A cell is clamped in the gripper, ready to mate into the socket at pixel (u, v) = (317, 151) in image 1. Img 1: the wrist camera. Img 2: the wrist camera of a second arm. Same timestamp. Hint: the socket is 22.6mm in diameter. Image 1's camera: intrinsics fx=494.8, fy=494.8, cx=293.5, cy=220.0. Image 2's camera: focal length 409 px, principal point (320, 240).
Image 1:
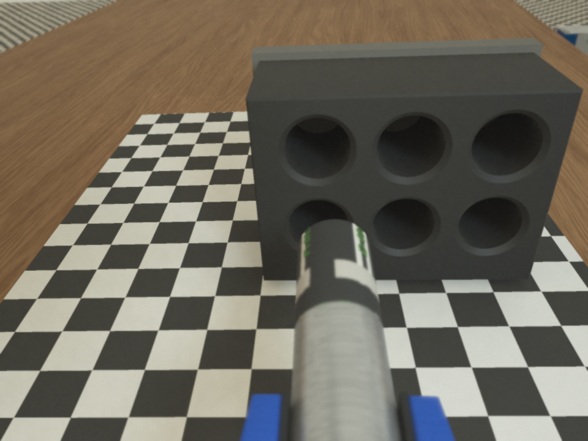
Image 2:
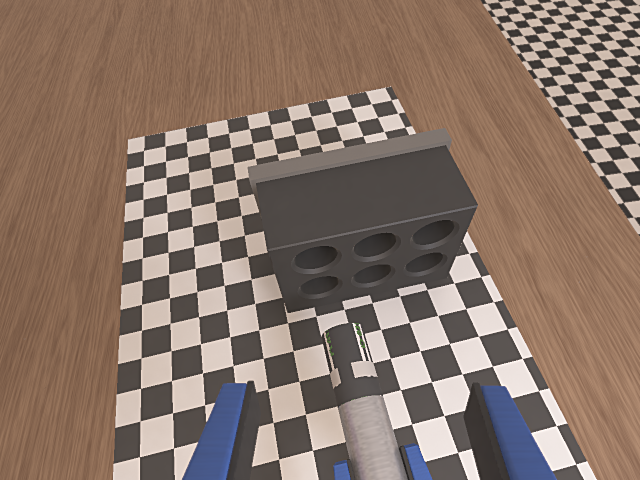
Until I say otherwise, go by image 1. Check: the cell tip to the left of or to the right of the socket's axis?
right

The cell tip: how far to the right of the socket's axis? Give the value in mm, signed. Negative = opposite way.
5

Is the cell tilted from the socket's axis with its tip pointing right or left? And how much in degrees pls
1 deg left

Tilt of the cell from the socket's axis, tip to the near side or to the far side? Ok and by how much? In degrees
1 deg to the far side

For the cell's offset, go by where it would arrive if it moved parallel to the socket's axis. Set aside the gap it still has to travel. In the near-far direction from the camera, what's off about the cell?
It's too far from the camera.

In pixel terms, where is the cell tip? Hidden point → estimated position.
(333, 248)

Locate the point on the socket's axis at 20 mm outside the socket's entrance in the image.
(316, 180)

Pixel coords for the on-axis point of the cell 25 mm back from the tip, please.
(337, 307)

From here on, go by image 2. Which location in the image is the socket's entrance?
(316, 260)

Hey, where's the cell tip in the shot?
(341, 331)

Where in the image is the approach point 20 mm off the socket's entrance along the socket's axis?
(325, 295)

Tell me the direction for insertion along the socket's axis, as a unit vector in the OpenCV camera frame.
[-0.21, -0.81, 0.54]

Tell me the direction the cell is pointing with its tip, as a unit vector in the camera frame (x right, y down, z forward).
[-0.22, -0.81, 0.55]

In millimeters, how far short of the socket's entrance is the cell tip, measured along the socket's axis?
34 mm

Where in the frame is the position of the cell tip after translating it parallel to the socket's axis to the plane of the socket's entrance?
(327, 272)

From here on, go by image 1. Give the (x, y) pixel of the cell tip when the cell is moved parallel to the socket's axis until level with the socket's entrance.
(331, 190)

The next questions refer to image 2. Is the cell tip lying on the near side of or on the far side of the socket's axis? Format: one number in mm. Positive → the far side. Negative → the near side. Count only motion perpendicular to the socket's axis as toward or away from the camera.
15

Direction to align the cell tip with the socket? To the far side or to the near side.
near side

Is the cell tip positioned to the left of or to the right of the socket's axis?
right
